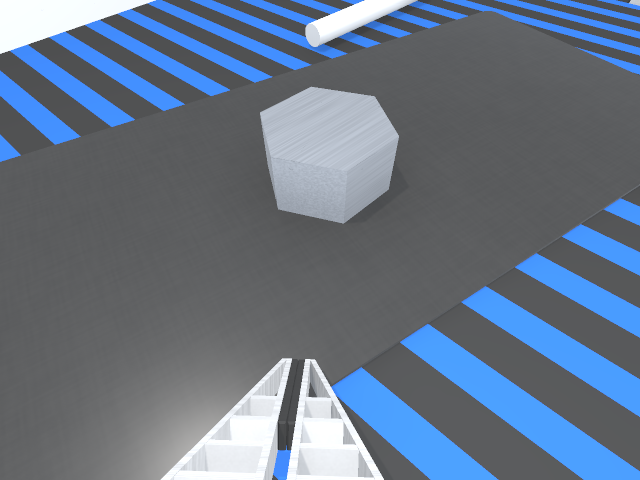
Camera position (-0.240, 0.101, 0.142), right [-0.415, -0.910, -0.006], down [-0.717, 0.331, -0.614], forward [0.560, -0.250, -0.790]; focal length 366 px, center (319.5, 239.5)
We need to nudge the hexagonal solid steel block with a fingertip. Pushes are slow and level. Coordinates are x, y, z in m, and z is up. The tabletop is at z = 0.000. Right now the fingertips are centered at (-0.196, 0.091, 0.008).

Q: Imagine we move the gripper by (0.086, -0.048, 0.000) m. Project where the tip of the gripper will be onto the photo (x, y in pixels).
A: (320, 182)

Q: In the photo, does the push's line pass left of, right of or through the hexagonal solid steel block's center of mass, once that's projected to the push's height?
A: Through it

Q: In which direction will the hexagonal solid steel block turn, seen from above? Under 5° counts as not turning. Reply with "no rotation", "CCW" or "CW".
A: no rotation

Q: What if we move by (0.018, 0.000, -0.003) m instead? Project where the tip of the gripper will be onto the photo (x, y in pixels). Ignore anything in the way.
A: (281, 330)

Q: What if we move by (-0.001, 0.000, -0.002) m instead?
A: (300, 374)

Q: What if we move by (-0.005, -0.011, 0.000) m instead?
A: (331, 368)

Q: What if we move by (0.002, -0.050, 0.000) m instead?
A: (410, 312)

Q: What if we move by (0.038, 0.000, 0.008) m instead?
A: (261, 277)
